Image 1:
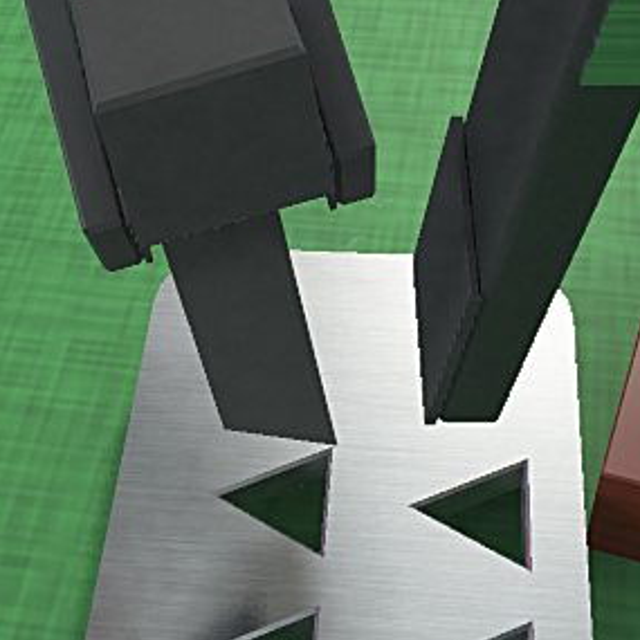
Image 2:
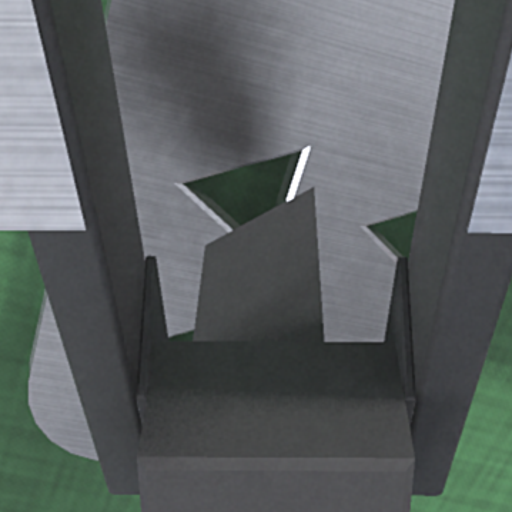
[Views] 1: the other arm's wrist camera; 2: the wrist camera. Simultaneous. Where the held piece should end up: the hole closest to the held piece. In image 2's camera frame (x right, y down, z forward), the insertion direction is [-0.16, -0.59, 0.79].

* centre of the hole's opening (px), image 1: [288, 498]
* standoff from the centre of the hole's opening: 22 mm
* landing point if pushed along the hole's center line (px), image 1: [293, 488]
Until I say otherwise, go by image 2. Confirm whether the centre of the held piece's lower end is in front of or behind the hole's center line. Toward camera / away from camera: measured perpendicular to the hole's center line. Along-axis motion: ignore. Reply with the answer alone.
in front
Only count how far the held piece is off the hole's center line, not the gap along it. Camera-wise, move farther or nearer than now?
Farther
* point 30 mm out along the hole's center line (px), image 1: [285, 398]
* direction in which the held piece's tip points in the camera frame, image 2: [0.00, -0.56, 0.83]
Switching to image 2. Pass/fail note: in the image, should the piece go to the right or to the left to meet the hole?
To the left
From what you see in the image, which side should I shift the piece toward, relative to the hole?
The left
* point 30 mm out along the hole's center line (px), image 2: [274, 273]
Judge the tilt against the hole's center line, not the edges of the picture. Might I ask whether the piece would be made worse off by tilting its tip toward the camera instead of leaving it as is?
No
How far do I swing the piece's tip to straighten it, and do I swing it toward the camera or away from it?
4.6°, toward the camera
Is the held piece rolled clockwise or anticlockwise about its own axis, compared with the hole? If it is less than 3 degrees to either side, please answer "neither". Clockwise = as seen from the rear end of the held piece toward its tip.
anticlockwise
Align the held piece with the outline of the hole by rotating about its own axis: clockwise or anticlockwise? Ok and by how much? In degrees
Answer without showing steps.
17.0 degrees clockwise
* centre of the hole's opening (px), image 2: [251, 201]
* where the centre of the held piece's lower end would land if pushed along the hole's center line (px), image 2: [259, 190]
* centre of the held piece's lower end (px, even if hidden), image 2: [276, 242]
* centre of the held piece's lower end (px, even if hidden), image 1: [291, 414]
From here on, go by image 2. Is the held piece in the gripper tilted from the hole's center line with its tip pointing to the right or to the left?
right
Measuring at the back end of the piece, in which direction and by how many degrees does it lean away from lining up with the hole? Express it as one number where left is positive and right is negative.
+7.9°
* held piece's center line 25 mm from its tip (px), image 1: [266, 322]
